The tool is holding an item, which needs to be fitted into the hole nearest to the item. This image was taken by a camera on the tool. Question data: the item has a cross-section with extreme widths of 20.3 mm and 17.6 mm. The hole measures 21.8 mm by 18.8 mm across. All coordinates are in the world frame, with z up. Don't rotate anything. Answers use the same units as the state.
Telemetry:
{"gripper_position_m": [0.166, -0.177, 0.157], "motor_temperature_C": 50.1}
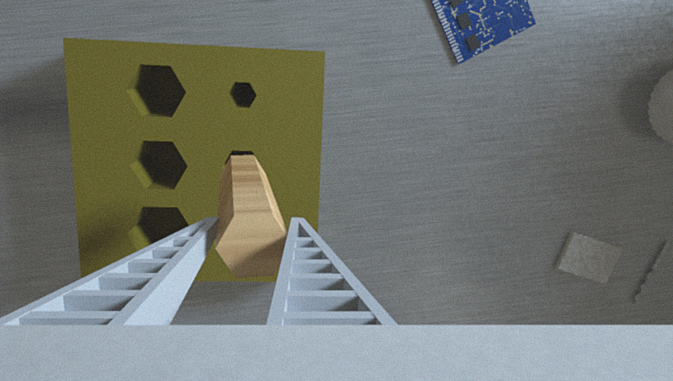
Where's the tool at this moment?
[0.166, -0.177, 0.157]
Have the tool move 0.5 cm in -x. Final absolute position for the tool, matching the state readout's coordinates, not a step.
[0.161, -0.177, 0.157]
